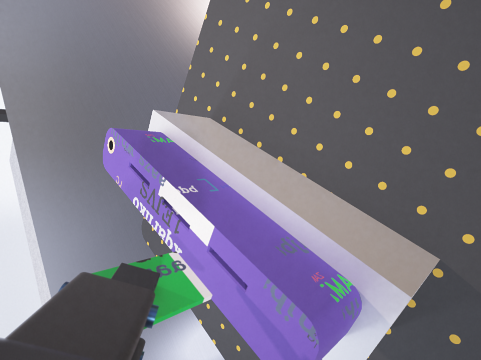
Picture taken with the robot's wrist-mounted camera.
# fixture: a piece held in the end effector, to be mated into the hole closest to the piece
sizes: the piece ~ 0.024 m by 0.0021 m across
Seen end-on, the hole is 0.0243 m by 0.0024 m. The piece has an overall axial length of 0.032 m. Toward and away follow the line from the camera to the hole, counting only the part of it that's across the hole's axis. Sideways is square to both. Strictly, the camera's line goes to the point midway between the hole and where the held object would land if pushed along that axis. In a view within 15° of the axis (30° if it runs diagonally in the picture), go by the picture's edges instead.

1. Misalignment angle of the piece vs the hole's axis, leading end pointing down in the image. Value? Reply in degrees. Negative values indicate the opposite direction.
0
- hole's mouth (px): [225, 267]
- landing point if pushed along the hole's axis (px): [224, 262]
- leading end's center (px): [192, 273]
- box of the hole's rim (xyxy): [207, 247, 246, 291]
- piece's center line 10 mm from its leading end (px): [169, 281]
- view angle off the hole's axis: 50°
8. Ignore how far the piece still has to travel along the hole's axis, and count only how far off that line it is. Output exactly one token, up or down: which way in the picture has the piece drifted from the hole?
up
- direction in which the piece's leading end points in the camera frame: [0.68, -0.04, 0.73]
